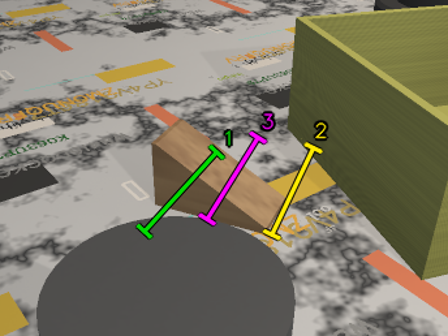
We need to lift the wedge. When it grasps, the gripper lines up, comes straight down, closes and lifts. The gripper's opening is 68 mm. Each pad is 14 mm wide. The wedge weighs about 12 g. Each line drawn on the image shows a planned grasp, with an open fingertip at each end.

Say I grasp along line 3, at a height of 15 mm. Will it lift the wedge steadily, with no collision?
Yes
